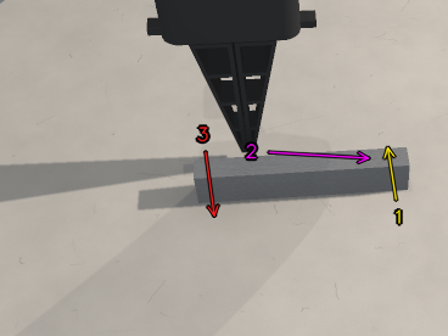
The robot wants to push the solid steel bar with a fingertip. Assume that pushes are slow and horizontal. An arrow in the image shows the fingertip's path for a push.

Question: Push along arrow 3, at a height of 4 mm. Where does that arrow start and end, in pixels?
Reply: From (205, 151) to (214, 215)

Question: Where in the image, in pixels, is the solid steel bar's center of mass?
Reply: (302, 175)

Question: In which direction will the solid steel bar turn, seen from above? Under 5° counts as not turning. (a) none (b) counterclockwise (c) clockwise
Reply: b
